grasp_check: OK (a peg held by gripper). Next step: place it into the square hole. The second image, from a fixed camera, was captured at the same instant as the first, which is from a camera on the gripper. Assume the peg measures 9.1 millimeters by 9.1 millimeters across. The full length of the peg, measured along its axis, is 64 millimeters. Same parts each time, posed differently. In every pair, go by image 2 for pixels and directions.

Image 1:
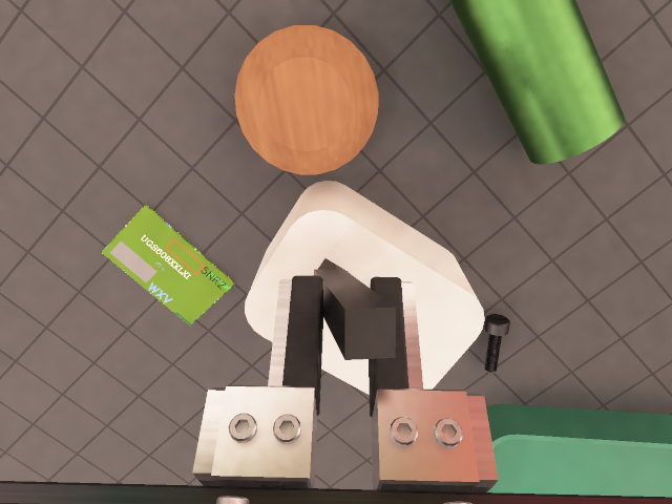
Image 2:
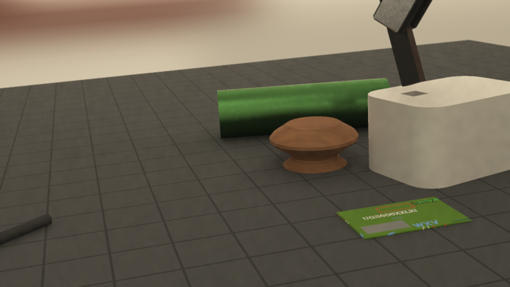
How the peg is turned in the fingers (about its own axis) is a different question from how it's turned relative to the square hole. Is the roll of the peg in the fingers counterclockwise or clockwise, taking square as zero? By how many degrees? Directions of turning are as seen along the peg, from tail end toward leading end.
Counterclockwise, 1 degree
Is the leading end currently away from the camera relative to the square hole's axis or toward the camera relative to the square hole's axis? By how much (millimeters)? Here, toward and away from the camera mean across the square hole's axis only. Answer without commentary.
Toward, 0.1 mm
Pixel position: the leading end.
(414, 83)
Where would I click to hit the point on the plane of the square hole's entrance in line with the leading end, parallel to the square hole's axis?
(414, 93)

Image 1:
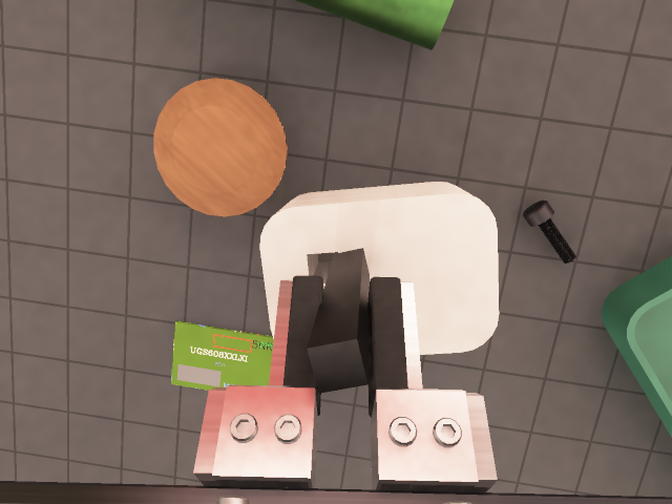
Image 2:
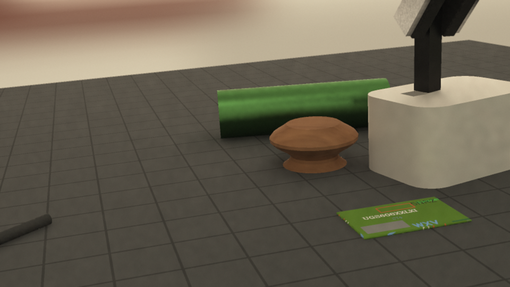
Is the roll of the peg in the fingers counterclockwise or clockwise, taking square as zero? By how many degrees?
Counterclockwise, 14 degrees
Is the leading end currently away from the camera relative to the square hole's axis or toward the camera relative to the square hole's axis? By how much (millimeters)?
Away, 6.3 mm
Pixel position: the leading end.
(427, 90)
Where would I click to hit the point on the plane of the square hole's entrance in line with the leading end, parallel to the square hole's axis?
(427, 90)

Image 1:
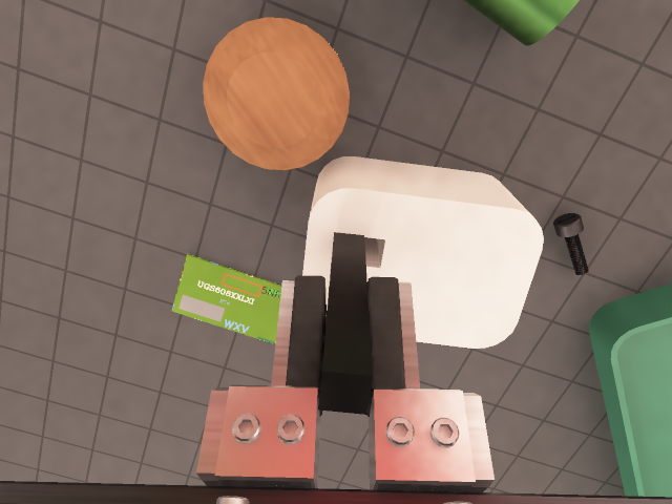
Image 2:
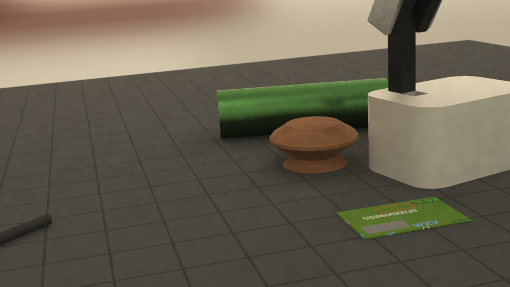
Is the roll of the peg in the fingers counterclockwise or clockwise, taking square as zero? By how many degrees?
Clockwise, 5 degrees
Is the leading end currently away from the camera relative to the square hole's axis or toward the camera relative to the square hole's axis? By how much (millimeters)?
Toward, 2.9 mm
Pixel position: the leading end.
(401, 90)
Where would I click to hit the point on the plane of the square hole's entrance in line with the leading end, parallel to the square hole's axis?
(401, 94)

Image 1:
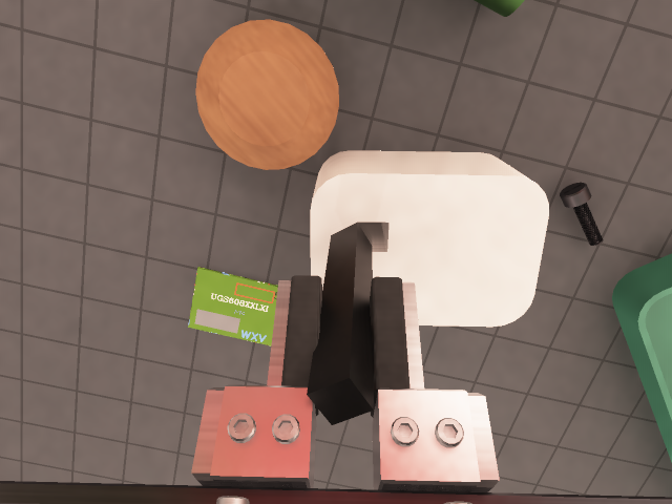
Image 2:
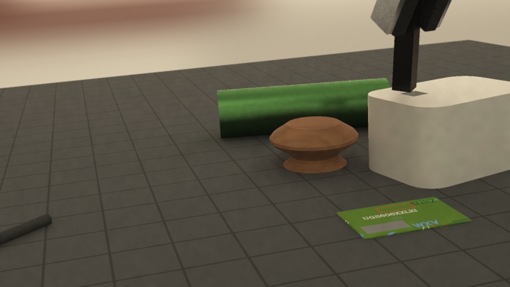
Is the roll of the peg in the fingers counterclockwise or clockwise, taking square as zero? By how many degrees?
Counterclockwise, 31 degrees
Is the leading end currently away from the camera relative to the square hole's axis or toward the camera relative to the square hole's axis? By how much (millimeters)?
Toward, 4.2 mm
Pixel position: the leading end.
(404, 88)
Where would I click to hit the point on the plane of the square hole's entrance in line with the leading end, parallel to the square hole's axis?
(404, 95)

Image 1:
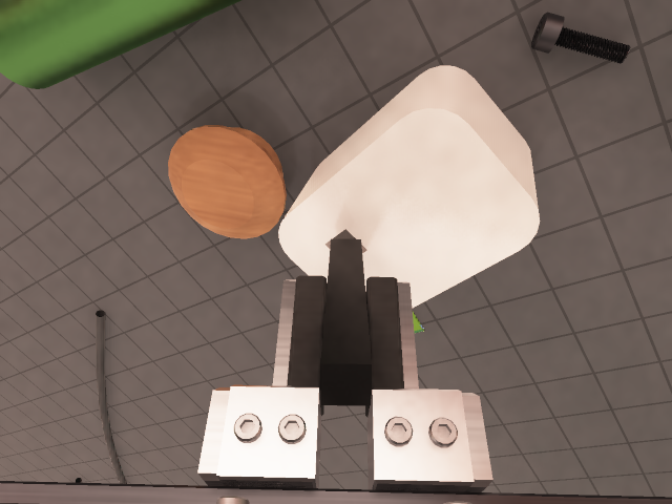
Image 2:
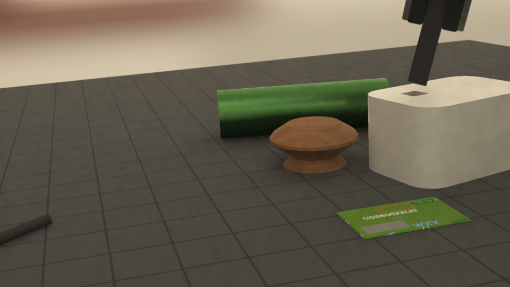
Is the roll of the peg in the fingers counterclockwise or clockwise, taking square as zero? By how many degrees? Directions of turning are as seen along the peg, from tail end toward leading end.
Counterclockwise, 1 degree
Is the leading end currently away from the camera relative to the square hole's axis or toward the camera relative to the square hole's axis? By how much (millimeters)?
Away, 1.1 mm
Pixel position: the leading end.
(416, 83)
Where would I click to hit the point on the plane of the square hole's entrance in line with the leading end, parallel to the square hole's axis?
(416, 93)
